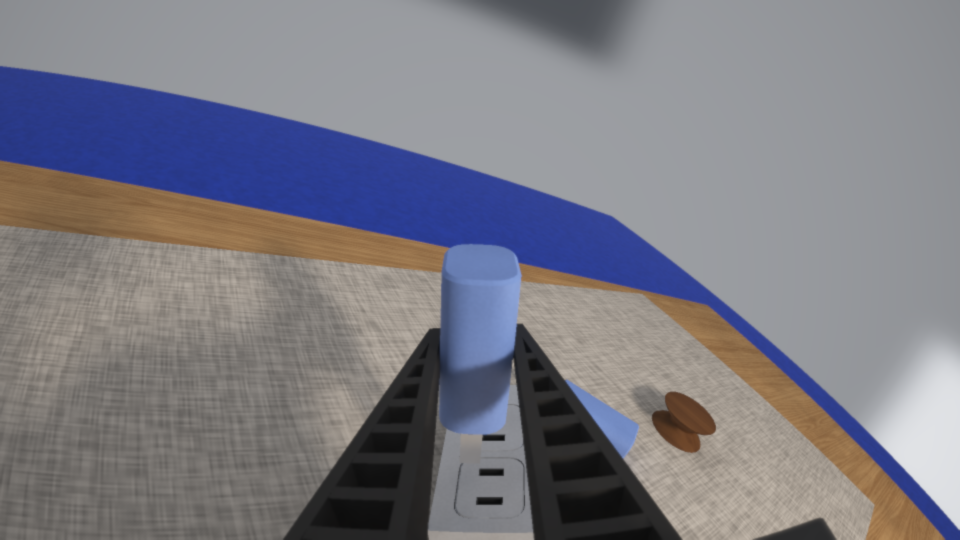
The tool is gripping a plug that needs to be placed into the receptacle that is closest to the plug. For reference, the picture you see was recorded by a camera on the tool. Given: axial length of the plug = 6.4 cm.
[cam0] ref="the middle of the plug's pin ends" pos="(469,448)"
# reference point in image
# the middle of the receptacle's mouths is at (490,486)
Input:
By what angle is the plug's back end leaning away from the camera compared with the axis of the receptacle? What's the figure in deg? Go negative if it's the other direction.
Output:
-1
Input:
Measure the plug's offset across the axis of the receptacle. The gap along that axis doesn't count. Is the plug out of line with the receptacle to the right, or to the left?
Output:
left
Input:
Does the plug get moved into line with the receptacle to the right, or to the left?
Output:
right
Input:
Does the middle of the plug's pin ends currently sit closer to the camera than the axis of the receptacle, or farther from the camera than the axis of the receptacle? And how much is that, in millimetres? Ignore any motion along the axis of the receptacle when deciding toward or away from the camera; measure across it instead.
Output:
Farther, 9 mm
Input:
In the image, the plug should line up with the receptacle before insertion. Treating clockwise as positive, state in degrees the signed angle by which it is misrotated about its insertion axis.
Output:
-4°
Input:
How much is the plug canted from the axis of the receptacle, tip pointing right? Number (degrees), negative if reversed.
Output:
-6
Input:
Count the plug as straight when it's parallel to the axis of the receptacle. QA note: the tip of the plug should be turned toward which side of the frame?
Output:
Right
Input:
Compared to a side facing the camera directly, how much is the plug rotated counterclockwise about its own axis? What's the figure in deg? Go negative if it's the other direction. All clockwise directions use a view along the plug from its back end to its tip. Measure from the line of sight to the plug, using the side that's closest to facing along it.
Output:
+2
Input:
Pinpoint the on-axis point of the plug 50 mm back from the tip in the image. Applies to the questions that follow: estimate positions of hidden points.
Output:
(478,310)
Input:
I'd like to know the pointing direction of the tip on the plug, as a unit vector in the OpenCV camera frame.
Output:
[-0.04, 0.92, 0.39]
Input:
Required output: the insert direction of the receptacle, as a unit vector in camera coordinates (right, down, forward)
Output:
[0.07, 0.93, 0.37]
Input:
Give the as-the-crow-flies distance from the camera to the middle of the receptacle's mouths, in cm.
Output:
15.2 cm
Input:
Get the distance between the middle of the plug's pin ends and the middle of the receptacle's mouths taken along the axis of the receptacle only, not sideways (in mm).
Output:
10 mm
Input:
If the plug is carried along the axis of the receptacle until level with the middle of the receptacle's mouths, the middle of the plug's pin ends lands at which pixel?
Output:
(471,468)
